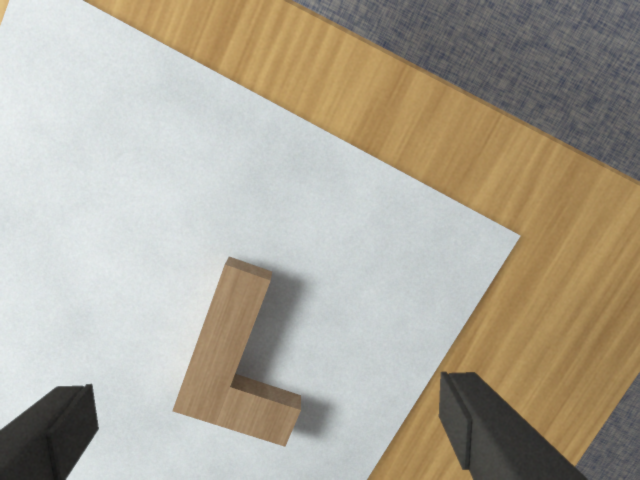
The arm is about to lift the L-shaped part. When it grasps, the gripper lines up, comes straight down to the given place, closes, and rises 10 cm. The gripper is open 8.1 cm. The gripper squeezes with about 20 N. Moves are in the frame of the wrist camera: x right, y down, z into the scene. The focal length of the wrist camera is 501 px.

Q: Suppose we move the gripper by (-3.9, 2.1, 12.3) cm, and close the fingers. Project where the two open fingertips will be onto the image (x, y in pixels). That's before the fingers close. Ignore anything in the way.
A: (130, 363) and (299, 358)

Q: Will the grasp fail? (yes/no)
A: no

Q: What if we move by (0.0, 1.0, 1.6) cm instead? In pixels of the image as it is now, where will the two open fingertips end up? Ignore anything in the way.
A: (123, 422) and (424, 412)
